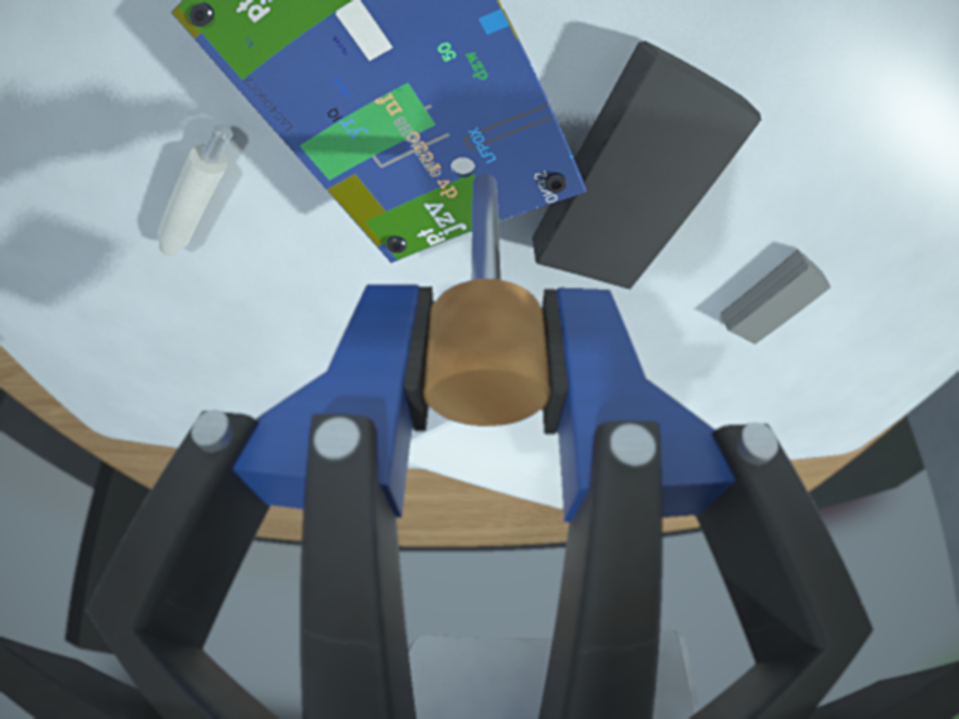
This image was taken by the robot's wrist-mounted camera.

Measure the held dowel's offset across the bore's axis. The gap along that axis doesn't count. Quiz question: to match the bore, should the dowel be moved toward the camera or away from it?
Away from it
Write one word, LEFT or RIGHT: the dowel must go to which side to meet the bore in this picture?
LEFT
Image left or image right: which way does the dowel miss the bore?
Image right
